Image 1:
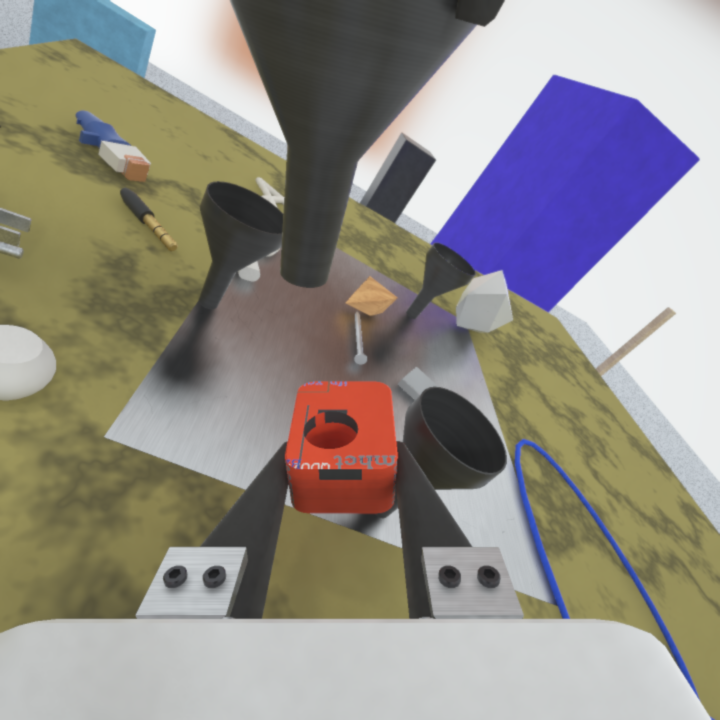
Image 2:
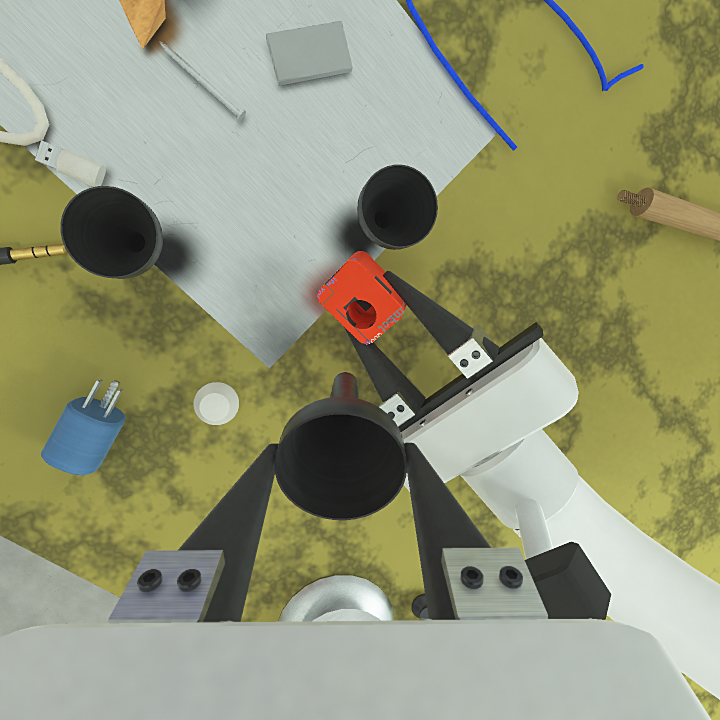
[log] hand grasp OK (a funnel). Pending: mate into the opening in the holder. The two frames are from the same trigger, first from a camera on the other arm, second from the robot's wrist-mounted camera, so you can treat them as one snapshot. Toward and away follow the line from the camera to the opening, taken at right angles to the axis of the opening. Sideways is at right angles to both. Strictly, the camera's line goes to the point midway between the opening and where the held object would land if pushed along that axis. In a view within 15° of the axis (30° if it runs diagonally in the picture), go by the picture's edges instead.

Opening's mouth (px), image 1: (330, 429)
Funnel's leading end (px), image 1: (304, 274)
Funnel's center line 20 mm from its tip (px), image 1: (317, 188)
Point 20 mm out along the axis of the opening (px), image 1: (328, 379)
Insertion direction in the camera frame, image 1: [0.00, 0.83, 0.55]
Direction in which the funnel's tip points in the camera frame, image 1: [-0.22, 0.75, 0.63]
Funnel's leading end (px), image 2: (345, 382)
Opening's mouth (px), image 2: (361, 314)
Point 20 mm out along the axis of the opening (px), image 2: (352, 329)
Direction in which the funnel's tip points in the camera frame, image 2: [-0.01, -0.40, 0.91]
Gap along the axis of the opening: 57.9 mm
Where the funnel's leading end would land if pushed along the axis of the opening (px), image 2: (370, 331)
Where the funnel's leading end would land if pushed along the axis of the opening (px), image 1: (317, 454)
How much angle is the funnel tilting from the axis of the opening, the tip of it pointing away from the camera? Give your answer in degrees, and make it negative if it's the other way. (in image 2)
+10
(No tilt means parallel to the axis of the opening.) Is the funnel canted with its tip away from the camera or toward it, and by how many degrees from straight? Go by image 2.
Tip away from the camera, 10°
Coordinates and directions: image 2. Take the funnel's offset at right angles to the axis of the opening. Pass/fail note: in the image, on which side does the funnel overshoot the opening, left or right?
Right
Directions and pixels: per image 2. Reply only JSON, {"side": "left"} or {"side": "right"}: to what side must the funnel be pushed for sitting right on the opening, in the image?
{"side": "left"}
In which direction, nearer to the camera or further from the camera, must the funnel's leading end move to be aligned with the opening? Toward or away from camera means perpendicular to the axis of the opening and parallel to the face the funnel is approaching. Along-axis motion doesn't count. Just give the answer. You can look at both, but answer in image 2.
Nearer
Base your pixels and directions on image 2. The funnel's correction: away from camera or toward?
Toward the camera.
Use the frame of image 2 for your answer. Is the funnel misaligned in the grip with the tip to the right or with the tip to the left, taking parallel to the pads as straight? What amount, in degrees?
0°
